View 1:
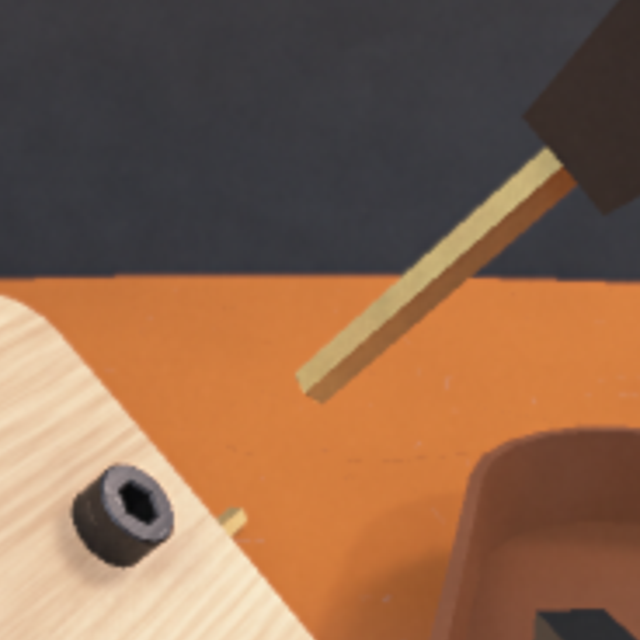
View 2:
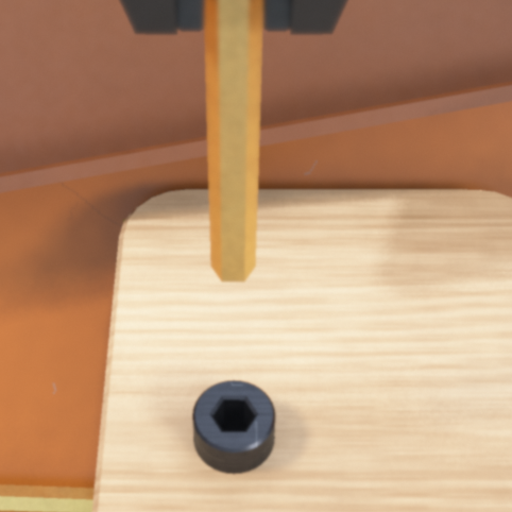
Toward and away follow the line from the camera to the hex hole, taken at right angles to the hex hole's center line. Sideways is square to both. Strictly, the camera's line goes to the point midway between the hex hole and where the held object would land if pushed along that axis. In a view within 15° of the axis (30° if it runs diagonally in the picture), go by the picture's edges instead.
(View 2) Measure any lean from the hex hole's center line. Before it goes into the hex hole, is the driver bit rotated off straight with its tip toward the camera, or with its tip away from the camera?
It's rotated with its tip away from the camera.
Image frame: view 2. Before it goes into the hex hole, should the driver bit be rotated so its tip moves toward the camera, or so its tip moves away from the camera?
It should be rotated so its tip moves toward the camera.
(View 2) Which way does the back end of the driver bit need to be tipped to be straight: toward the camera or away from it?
The back end needs to be tipped away from the camera.
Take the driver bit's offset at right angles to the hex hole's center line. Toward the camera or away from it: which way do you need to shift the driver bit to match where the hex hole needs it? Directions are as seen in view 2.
Toward
